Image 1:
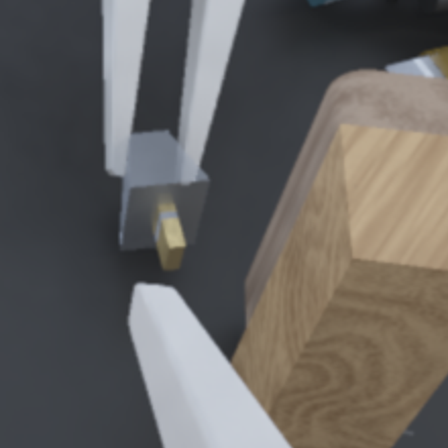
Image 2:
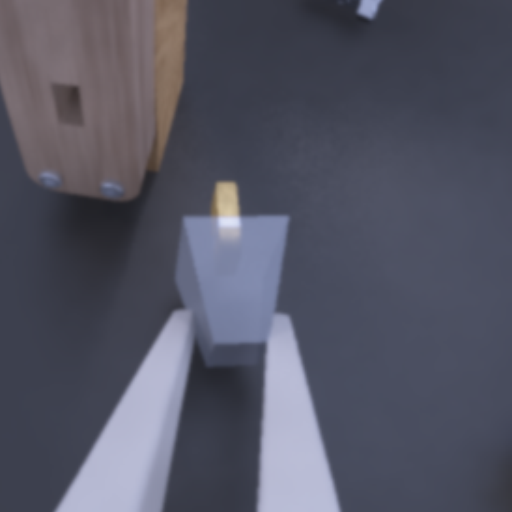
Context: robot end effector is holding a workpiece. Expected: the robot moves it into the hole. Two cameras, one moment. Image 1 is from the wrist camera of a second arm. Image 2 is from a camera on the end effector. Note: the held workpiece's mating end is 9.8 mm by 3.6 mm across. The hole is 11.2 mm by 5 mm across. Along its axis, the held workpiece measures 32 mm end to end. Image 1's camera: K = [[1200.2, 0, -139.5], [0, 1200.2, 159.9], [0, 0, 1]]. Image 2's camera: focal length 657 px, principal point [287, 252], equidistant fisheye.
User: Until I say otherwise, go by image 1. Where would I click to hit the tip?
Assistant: [174, 258]
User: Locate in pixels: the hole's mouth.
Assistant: [329, 227]
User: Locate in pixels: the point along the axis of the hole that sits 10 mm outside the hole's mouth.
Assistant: [326, 190]
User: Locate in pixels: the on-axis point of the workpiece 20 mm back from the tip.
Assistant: [155, 187]
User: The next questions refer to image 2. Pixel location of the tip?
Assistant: [222, 195]
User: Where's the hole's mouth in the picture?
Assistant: [68, 105]
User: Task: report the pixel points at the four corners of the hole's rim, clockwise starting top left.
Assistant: [50, 82], [78, 86], [85, 127], [58, 123]
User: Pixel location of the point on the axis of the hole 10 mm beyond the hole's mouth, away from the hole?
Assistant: [50, 152]
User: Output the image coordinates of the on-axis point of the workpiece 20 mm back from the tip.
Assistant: [230, 291]
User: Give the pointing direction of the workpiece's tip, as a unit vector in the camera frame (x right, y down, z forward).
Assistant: [-0.12, -0.90, 0.43]
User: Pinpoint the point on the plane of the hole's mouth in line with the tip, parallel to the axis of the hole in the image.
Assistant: [223, 192]
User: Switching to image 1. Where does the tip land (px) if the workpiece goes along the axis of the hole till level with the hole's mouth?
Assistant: [174, 260]
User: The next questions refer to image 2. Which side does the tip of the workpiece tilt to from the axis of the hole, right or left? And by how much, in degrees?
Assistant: 13.2° left
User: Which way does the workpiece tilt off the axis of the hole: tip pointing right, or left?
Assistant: left
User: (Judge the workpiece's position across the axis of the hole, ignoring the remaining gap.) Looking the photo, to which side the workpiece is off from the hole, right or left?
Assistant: Right
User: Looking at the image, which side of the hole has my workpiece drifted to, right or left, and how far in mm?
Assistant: Right, 31.5 mm
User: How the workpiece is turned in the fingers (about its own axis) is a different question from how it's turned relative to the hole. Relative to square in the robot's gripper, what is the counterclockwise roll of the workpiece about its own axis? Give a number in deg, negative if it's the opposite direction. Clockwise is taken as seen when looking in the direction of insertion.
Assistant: -10.3
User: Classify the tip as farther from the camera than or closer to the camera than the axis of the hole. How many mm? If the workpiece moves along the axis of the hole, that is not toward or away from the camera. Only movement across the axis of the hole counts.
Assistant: 14.1 mm farther
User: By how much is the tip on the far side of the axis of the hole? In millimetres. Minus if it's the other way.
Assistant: 14.1
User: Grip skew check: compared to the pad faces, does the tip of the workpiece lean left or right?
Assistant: left
